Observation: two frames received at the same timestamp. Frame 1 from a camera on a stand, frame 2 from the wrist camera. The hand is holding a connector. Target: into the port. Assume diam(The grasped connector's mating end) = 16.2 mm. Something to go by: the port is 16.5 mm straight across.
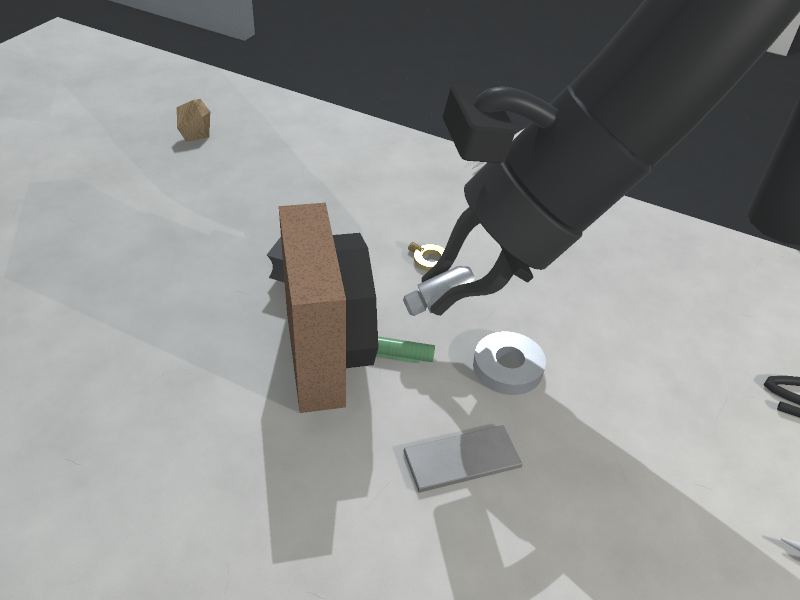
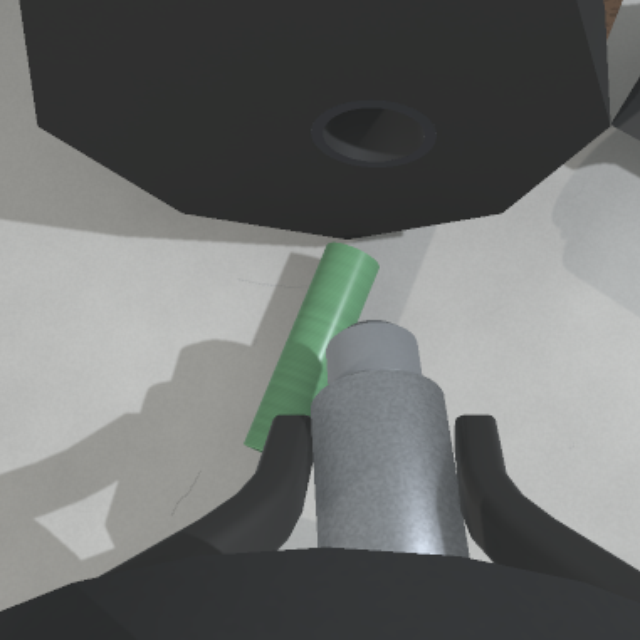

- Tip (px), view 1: (406, 307)
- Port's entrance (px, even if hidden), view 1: (364, 294)
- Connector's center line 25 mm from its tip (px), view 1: (437, 292)
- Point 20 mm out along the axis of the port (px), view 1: (393, 291)
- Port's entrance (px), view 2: (374, 136)
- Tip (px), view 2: (370, 339)
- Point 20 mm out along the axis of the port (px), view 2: (373, 252)
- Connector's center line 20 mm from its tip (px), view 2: (381, 438)
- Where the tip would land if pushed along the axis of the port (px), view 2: (372, 182)
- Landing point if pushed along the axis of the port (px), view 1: (364, 311)

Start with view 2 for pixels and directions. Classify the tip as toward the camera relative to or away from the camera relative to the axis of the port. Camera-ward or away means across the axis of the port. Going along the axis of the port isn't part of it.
Away

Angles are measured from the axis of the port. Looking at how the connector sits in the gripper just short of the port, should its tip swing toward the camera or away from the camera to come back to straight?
Its tip should swing 21° toward the camera.

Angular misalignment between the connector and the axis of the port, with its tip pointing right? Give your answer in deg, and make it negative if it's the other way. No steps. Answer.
-5
